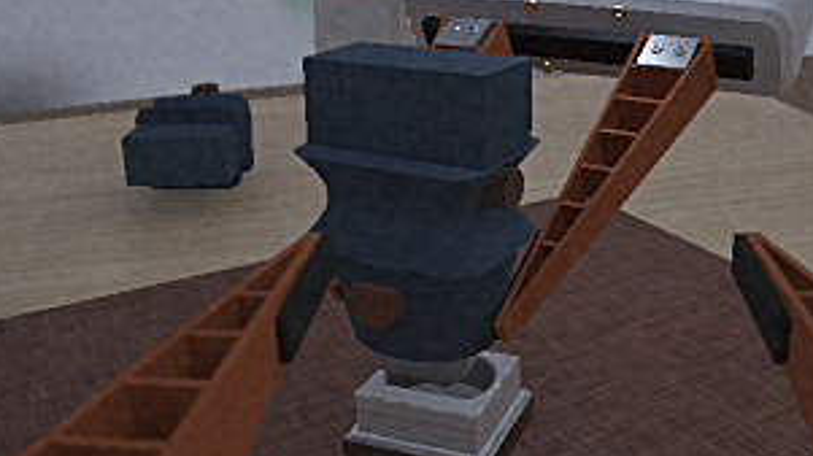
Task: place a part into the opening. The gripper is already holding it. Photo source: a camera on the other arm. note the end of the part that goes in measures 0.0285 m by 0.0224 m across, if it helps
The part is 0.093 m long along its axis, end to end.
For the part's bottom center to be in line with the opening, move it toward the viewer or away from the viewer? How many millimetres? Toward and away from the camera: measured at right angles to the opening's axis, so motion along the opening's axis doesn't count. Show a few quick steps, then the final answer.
Bottom at [425, 367], opening at [439, 374]
Gap along the axis ≈ 0.2 mm
Pushed straight in, it lands at [425, 367]
Its miss has a component of 7.1 px away from the viewer
Scale that way ≈ 1.65 px/mm
Offset = 7.1 / 1.65 = 4.3 mm
=> 4.3 mm toward
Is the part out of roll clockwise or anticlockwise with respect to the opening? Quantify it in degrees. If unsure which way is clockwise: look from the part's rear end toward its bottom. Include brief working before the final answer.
Across its bottom, its midline runs from [388, 356] to [464, 377]
Matched to the opening, that would run from [384, 359] to [467, 374]
So it's rolled about 9° clockwise
=> 9° clockwise
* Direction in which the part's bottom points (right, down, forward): [-0.01, 0.94, 0.35]
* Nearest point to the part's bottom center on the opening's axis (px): [439, 373]
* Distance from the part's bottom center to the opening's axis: 5.9 mm
